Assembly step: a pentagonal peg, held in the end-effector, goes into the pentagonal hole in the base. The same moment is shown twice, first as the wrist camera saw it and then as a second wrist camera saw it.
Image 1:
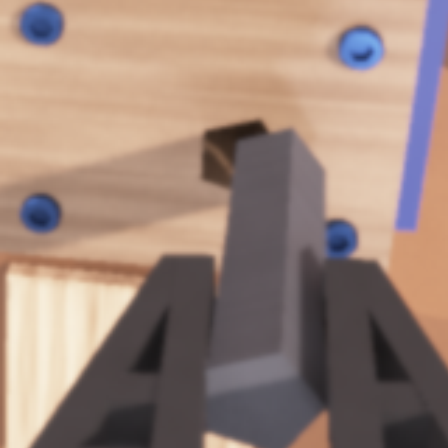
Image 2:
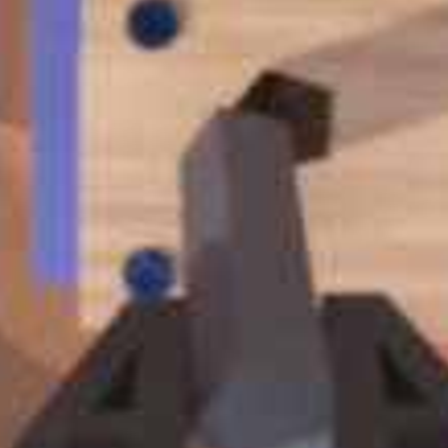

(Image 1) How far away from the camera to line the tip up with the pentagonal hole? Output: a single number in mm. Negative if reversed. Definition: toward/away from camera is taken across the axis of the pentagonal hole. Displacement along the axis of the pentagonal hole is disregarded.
1.2
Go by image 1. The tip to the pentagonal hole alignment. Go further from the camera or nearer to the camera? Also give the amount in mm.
1.2 mm further
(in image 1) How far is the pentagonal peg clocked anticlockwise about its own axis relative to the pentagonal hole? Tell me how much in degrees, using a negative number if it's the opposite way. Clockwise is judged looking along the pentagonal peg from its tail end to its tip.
4
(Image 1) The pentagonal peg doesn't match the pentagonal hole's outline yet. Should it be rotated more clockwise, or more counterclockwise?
It should be rotated more clockwise.
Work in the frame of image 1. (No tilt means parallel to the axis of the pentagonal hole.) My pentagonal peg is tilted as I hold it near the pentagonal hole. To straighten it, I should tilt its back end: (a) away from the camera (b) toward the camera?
a
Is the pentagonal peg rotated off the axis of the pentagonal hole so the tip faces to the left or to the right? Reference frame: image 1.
right
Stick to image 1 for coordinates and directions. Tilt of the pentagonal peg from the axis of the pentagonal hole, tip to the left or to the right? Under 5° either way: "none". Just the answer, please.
none
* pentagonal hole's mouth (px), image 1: [241, 158]
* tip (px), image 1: [276, 168]
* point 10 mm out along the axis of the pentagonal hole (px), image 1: [239, 212]
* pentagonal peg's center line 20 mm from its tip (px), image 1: [268, 279]
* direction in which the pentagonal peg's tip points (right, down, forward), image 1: [0.14, -0.38, 0.91]
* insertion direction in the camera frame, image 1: [0.10, -0.44, 0.89]
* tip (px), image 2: [239, 156]
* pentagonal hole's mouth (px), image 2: [282, 122]
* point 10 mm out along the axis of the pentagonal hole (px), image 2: [286, 173]
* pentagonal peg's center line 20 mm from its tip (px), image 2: [253, 287]
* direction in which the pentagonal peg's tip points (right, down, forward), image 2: [0.04, -0.37, 0.93]
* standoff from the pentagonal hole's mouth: 3.8 mm
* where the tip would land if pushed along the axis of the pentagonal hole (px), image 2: [238, 138]
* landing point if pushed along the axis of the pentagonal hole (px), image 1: [276, 148]
